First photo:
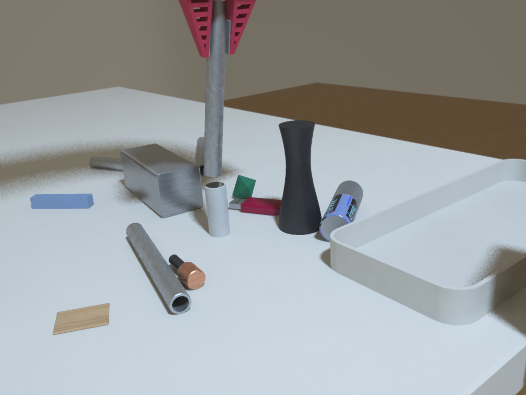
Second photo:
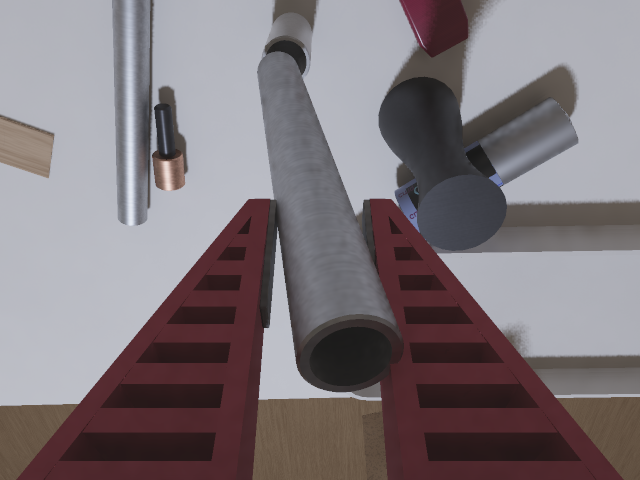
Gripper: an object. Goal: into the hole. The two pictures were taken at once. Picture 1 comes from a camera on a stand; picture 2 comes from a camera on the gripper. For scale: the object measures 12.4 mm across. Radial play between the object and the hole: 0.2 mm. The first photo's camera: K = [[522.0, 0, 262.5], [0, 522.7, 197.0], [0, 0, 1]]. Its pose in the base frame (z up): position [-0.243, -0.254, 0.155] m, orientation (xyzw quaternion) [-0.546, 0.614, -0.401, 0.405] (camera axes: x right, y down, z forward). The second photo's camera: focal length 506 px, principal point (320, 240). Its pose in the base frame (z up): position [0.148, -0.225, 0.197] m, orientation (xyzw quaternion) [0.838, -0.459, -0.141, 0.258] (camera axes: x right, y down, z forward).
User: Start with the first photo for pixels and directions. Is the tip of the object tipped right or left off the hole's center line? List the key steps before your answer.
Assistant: Tip at (212, 174)
50 mm back along its center line: (214, 101)
If it were straight, that would be at (205, 102)
The difference has a component of 9.0 px right
At about 1.51 px/mm, that's 9.0 / 1.51 = 6.0 mm
Its rear end leans asin(6.0 / 50) = 7° that way, so its tip points left
Answer: left
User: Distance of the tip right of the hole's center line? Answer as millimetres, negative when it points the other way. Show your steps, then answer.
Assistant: Tip at (212, 174), hole at (215, 184)
Gap along the axis ≈ 8.2 mm
Pushed straight in, it lands at (213, 185)
Its miss has a component of 1.5 px left
Scale that way ≈ 1.43 px/mm
Offset = 1.5 / 1.43 = 1.0 mm
Answer: -1.0
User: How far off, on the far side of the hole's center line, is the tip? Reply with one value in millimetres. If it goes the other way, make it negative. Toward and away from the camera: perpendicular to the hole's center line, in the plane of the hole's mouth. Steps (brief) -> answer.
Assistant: The first photo: tip at (212, 174), hole at (215, 184)
The second photo: tip at (278, 73), hole at (285, 61)
Let g be the gap along the axis, d the offset away from the first photo's camera, and s the offset to the right in the first photo
s ≈ -1.1 mm
In the first photo it looks 7.2 mm out along the axis: 0.95 g + 0.32 d = 7.2
In the second photo it looks 3.6 mm out along the axis: 0.26 g - 0.93 d + 0.27 s = 3.6
Solving: g = 8.2 mm, d = -1.9 mm
Answer: -1.9
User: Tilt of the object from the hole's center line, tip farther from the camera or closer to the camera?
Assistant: closer
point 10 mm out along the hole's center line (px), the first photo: (213, 171)
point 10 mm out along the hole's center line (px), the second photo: (284, 71)
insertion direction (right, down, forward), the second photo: [0.00, -0.56, 0.83]
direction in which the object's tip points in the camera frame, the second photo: [-0.14, -0.55, 0.82]
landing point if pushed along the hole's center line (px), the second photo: (280, 65)
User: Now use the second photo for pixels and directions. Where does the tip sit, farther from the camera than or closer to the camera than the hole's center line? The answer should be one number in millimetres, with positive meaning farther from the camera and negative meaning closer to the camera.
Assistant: 1.6
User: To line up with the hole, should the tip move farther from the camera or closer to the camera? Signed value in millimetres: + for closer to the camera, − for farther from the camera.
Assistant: 1.6
